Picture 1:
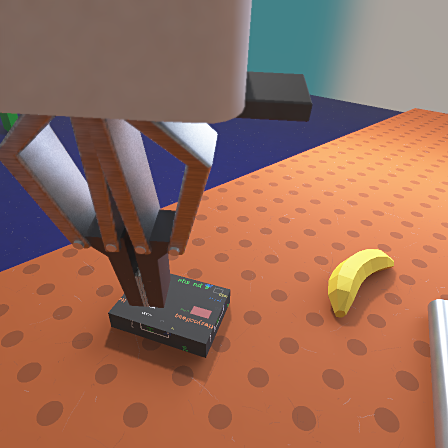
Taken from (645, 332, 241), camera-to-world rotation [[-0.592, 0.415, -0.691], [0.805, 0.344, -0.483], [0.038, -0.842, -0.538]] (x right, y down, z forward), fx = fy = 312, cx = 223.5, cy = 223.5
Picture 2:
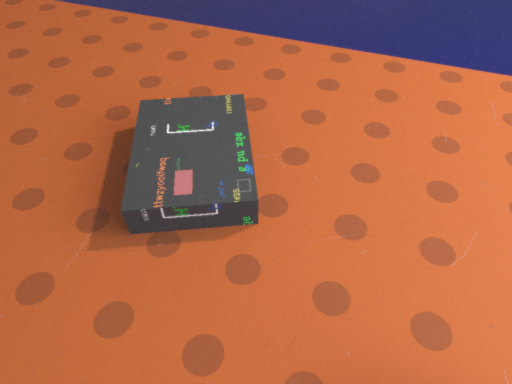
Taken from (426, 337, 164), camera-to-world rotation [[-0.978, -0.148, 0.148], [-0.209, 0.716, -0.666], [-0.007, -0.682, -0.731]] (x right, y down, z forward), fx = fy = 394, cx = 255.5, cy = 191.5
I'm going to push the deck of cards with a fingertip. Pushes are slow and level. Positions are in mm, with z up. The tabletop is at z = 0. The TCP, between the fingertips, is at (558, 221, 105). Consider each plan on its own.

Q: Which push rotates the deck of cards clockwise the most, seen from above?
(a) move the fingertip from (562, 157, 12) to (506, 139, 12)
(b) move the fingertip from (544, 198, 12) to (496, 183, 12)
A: (a)

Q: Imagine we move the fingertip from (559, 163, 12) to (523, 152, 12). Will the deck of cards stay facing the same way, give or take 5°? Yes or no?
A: No

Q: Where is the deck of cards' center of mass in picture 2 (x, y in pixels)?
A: (193, 155)

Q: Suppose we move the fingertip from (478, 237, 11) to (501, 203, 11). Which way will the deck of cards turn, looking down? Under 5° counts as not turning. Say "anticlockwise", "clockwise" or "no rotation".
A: clockwise

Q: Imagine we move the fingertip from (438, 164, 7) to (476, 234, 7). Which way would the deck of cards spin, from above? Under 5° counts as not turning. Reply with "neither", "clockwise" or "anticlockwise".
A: clockwise

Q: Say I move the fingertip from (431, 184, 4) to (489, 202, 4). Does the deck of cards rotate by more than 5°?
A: Yes.
